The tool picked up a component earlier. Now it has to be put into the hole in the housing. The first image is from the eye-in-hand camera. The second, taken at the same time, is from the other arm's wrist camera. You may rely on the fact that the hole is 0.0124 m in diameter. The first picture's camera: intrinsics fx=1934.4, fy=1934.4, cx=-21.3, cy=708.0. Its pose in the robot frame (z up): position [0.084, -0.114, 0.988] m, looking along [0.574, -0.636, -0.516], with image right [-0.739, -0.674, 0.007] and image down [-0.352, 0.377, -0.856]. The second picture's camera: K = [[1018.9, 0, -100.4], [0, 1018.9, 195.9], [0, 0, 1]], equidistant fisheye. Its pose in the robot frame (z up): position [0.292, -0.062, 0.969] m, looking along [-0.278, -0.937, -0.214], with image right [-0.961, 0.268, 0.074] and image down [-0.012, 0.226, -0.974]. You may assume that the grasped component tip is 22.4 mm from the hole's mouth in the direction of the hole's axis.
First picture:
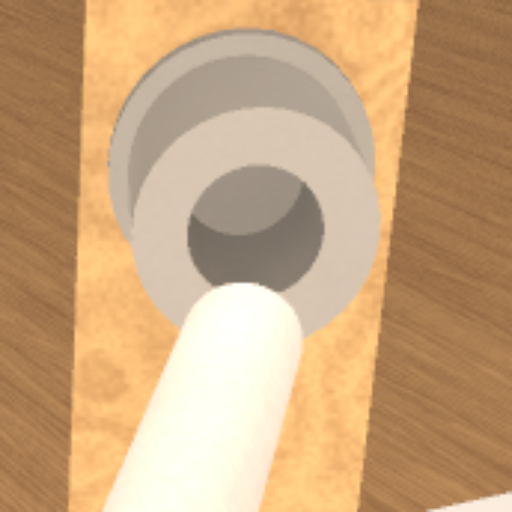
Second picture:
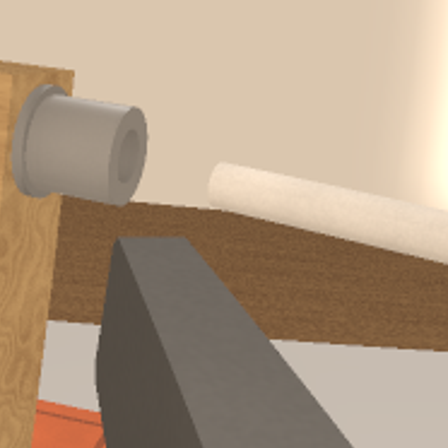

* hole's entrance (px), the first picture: (255, 232)
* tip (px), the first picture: (242, 341)
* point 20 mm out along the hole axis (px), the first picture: (272, 307)
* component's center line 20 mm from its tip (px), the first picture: (209, 433)
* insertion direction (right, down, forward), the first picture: [0.05, -0.52, 0.86]
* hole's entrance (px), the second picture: (128, 156)
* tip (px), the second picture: (218, 185)
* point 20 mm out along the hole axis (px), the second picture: (213, 172)
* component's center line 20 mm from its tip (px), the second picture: (303, 204)
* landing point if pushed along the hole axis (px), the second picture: (123, 167)
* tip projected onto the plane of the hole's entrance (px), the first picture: (225, 254)
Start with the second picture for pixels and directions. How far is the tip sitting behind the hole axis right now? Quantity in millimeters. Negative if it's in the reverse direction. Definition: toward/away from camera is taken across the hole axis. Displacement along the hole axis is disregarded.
-2
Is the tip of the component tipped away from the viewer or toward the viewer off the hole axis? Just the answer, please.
away
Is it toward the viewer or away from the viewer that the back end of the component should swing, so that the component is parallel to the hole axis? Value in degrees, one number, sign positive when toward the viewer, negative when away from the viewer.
-10
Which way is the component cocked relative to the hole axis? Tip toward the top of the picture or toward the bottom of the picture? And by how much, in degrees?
1° up
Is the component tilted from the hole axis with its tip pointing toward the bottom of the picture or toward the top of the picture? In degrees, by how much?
1° up
